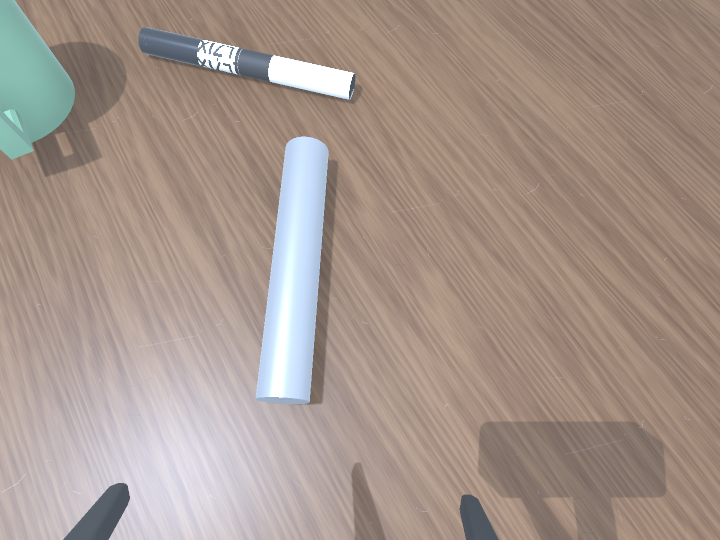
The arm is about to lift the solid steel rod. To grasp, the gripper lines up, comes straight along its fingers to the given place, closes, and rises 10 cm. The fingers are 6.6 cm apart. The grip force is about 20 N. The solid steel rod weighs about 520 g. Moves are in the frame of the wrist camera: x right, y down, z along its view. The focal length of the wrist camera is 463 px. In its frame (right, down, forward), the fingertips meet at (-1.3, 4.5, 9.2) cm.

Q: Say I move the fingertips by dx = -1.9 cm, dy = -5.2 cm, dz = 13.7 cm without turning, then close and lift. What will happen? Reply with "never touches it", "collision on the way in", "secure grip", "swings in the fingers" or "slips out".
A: slips out

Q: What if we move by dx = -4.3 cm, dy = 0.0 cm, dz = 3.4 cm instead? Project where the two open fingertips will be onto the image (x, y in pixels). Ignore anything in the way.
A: (33, 432) and (277, 440)

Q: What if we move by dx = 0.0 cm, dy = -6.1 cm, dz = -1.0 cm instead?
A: (102, 174) and (472, 190)

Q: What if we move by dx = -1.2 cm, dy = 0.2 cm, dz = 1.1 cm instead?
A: (99, 477) and (395, 487)
